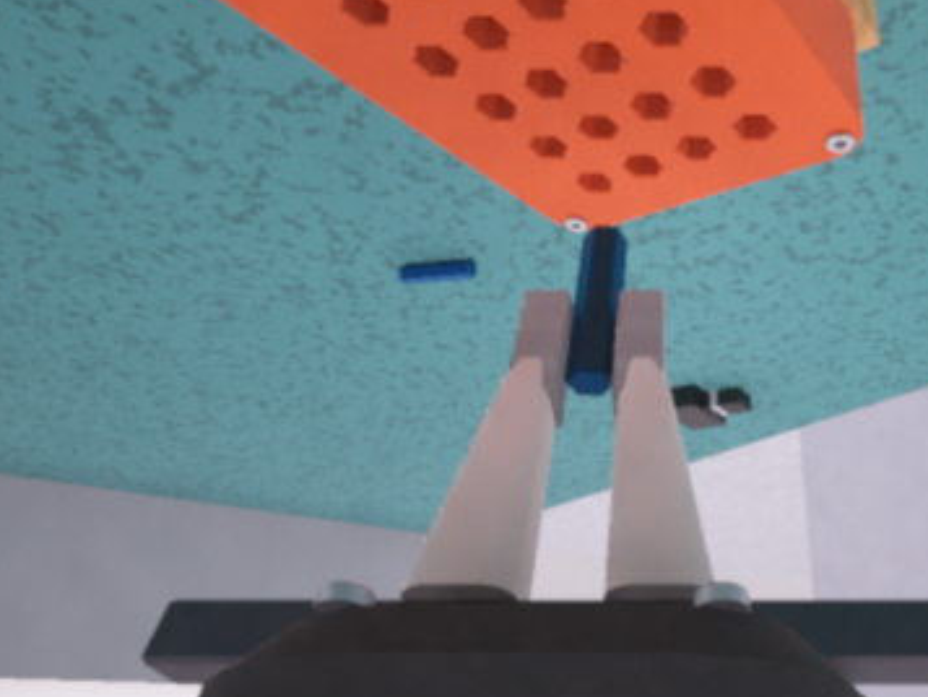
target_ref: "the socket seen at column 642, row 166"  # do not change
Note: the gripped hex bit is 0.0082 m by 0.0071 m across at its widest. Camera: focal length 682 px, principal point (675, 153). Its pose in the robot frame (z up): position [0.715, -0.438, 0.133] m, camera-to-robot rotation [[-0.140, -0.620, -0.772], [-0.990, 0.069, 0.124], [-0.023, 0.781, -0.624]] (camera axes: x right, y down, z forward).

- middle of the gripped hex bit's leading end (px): (605, 237)
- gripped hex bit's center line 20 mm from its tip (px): (595, 327)
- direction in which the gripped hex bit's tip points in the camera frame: [0.00, -0.63, 0.78]
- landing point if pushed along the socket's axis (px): (620, 147)
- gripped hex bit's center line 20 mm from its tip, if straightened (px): (588, 342)
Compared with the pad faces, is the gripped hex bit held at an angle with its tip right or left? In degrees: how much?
0°
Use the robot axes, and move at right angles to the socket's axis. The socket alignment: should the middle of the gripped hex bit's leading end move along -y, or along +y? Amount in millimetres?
3.3 mm -y
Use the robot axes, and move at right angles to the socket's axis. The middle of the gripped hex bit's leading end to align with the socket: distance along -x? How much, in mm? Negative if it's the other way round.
6.7
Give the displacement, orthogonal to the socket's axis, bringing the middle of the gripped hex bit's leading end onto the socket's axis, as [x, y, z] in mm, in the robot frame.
[-6.7, -3.3, 0.0]
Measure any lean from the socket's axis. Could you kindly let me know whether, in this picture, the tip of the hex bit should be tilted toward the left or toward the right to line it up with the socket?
The tip should be tilted toward the right.
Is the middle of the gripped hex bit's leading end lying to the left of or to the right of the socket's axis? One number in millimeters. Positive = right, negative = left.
-5.1
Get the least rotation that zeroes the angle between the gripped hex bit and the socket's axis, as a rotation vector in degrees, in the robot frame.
[-7, -14, 1]
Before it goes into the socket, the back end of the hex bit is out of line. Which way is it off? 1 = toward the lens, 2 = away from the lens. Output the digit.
1
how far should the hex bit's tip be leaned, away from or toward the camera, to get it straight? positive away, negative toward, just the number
-16°
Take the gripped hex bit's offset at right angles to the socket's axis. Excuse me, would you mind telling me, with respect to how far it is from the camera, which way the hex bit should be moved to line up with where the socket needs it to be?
Farther from the camera
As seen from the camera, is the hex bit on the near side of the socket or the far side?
near
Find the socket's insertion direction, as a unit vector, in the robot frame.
[0.03, -0.07, -1.00]
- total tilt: 16°
